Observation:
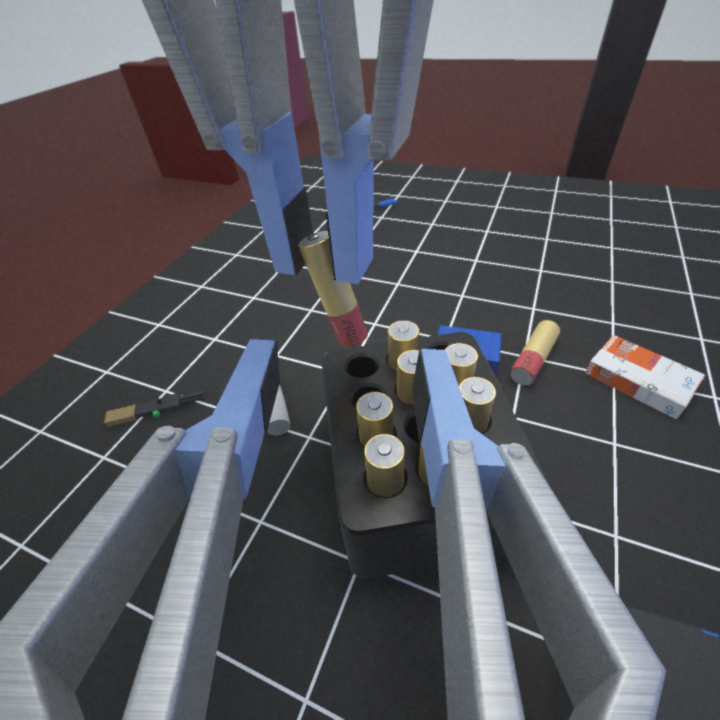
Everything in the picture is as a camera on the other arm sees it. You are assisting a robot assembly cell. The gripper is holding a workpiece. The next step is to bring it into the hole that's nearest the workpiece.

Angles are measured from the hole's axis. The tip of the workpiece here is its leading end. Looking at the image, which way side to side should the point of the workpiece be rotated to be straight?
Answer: Left
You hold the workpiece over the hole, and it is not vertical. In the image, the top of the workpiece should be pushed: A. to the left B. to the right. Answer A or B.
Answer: B
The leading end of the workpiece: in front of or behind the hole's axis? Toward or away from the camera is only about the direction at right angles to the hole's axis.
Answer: behind
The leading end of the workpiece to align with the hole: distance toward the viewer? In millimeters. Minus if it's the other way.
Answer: 1
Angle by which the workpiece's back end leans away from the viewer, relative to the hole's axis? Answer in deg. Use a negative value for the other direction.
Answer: 10
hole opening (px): (361, 365)
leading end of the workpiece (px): (353, 338)
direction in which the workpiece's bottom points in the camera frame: [0.31, 0.77, 0.55]
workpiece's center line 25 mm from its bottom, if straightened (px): (349, 295)
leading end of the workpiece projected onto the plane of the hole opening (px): (356, 363)
